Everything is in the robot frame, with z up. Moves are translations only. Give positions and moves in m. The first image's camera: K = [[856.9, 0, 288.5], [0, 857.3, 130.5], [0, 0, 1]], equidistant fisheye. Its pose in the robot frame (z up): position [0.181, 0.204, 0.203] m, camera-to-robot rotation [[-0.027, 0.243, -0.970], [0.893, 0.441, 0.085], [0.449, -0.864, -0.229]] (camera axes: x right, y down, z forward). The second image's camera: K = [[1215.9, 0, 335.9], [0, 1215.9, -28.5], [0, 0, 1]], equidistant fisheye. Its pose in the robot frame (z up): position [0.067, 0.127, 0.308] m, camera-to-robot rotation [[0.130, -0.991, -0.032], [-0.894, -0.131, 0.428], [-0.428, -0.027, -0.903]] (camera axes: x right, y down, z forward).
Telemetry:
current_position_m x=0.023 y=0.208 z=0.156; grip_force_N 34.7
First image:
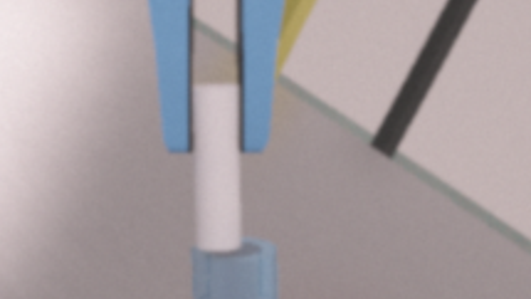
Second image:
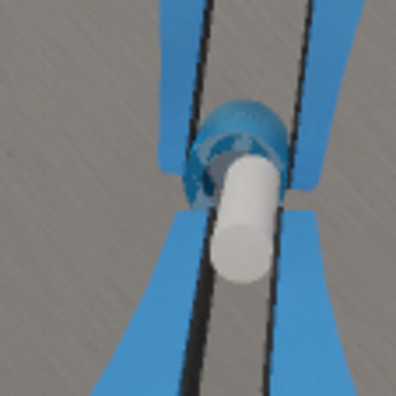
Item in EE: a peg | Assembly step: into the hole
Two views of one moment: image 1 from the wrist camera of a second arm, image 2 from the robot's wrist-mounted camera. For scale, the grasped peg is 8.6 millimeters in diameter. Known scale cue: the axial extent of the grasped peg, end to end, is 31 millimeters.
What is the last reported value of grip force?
34.7 N

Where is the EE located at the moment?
x=0.023 y=0.208 z=0.156

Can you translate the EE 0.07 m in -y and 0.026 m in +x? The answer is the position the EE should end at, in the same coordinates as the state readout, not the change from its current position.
x=0.049 y=0.138 z=0.156
